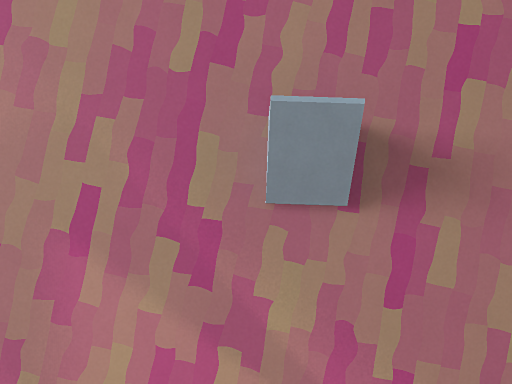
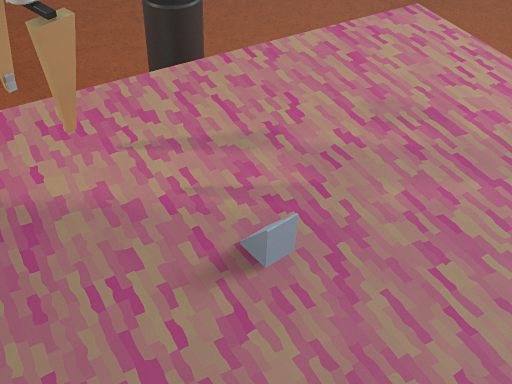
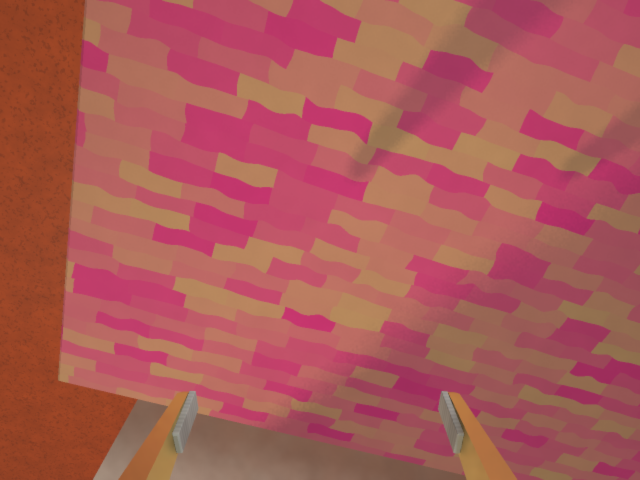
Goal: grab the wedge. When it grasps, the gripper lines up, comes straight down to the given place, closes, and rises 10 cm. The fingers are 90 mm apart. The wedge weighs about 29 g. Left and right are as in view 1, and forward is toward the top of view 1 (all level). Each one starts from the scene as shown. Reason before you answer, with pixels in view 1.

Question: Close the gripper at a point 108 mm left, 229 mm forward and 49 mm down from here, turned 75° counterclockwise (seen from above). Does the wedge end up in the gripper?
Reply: Open fingertips: (170, 117) and (396, 147)
Their height above the table: 24 mm
Way in: clear.
The fingers overlap it by 17 mm from their tips.
Width at the pads: 34 mm
Once gripped, the pads press on it head-on.
Weight: about 29 g
Center of mass: (310, 144), 2 mm horizontally from the middle of where it's gripped
The pads can hold that.
Answer: Yes

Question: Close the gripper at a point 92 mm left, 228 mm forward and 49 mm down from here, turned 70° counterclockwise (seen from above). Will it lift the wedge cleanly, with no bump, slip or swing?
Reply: Open fingertips: (212, 108) and (434, 159)
Their height above the table: 25 mm
Way in: clear.
The fingers overlap it by 21 mm from their tips.
Width at the pads: 36 mm
Once gripped, the pads press on it about 10° from head-on.
Weight: about 29 g
Center of mass: (310, 144), 5 mm horizontally from the middle of where it's gripped
The pads can hold that.
Answer: Yes
